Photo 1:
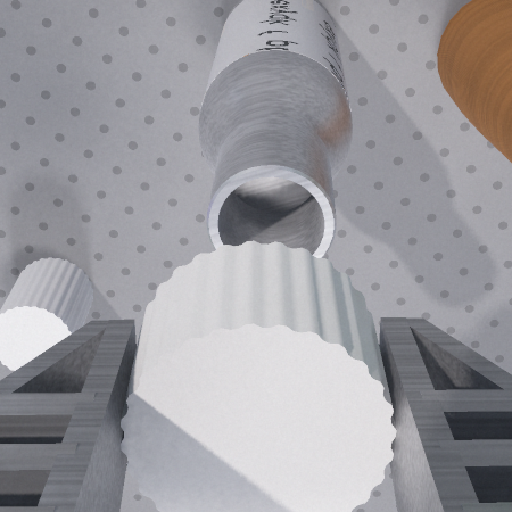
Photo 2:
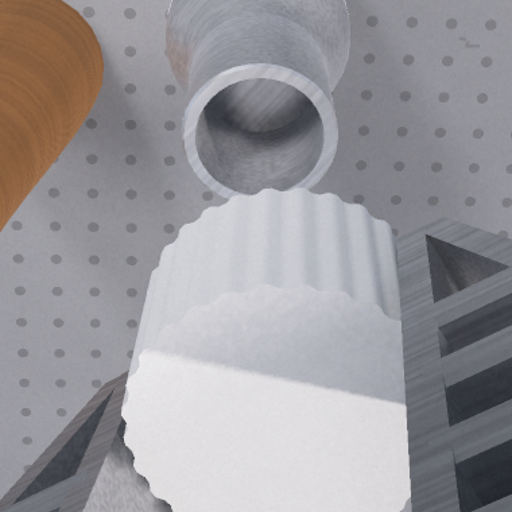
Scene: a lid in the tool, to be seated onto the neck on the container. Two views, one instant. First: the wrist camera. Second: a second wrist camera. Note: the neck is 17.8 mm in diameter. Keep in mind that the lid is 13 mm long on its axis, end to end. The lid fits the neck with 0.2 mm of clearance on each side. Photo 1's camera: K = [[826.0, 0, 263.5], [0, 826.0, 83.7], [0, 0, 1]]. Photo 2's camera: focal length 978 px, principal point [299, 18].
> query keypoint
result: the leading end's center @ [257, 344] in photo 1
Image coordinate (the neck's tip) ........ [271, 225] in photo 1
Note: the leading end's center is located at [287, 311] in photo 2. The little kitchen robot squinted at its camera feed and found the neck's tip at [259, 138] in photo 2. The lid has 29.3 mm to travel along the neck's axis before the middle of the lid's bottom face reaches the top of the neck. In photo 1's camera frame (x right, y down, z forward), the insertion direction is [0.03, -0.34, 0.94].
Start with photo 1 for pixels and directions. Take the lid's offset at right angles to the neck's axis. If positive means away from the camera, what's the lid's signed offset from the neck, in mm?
-3 mm
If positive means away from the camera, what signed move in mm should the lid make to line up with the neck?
+3 mm
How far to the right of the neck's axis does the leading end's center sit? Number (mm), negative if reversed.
-1
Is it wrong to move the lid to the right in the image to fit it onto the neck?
No
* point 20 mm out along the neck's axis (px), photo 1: [267, 313]
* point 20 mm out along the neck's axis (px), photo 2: [261, 231]
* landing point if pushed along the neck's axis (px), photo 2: [278, 155]
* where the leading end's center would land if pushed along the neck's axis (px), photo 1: [266, 205]
